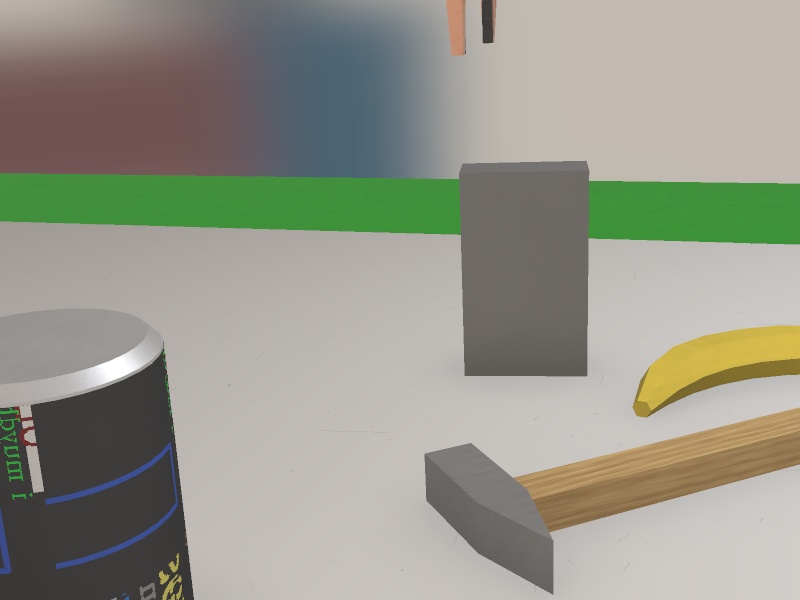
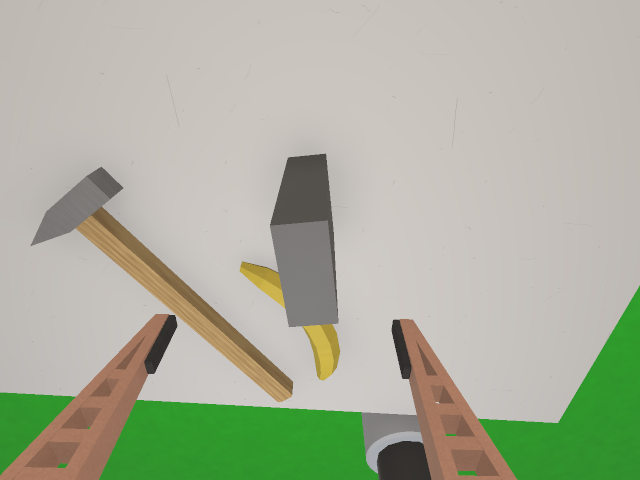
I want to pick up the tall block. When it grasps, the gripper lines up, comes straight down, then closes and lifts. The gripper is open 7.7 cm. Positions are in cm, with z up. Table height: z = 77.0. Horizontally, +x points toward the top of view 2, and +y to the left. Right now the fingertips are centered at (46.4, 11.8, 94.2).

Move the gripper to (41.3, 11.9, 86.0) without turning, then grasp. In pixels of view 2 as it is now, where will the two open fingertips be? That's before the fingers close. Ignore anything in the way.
(235, 294) and (362, 297)

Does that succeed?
Yes
